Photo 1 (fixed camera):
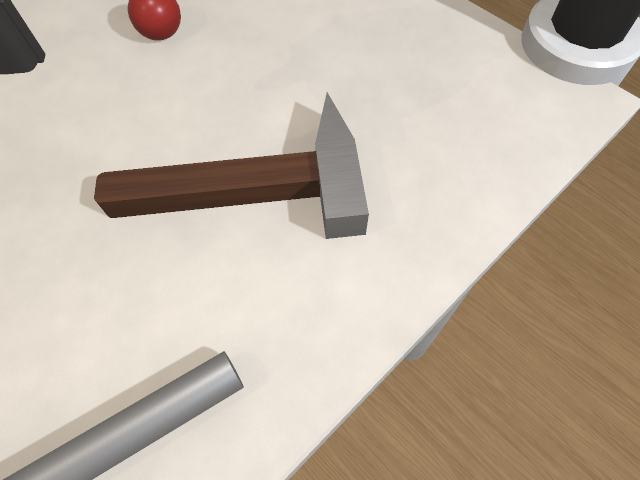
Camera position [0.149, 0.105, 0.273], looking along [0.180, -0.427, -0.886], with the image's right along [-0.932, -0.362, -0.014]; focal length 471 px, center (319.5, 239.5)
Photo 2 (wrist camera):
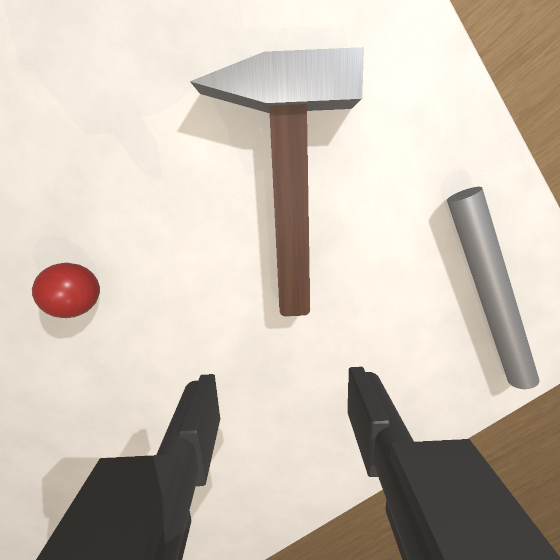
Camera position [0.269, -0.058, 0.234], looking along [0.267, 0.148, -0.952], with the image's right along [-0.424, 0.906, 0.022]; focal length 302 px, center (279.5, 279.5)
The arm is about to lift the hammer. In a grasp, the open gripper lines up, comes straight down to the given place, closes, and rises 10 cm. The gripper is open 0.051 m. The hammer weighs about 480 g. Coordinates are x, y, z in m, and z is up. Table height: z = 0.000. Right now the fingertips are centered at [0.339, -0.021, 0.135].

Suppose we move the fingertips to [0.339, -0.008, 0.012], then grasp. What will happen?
It swings in the fingers, since they grip too far from its center of mass.
